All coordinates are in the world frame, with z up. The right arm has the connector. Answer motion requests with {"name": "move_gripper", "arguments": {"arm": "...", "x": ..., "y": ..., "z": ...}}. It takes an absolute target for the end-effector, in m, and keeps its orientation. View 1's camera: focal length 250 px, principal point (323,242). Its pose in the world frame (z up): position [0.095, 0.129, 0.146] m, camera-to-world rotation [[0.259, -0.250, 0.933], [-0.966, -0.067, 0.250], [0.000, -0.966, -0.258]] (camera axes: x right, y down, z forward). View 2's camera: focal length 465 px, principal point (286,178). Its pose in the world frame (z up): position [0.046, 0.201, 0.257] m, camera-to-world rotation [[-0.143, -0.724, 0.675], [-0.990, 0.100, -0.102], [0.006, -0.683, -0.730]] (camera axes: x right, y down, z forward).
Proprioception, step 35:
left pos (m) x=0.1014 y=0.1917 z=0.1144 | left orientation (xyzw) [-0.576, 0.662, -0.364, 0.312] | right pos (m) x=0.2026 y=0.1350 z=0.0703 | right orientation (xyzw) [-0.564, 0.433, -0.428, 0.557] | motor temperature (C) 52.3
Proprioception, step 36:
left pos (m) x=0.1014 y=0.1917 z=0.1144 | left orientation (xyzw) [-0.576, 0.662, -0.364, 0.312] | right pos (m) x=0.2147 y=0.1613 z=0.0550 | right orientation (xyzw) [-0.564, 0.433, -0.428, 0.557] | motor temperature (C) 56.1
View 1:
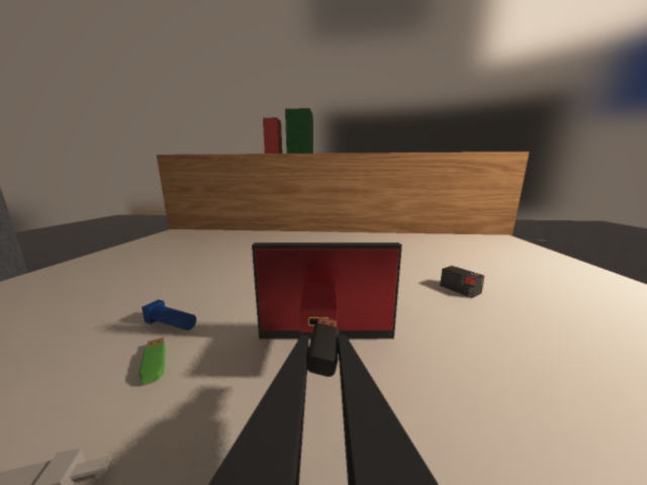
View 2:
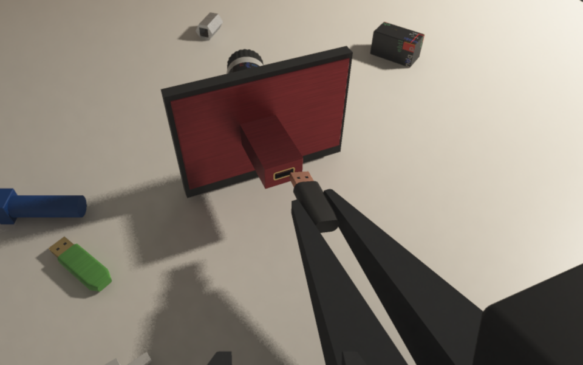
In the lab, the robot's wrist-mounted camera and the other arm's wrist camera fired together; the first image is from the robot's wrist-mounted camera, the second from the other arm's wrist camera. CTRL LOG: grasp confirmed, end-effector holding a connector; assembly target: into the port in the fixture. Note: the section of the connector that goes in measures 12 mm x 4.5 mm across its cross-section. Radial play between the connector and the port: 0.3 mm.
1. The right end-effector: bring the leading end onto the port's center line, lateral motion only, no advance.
{"name": "move_gripper", "arguments": {"arm": "right", "x": 0.2132, "y": 0.1671, "z": 0.0499}}

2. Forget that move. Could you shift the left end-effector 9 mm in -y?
{"name": "move_gripper", "arguments": {"arm": "left", "x": 0.1014, "y": 0.1827, "z": 0.1144}}
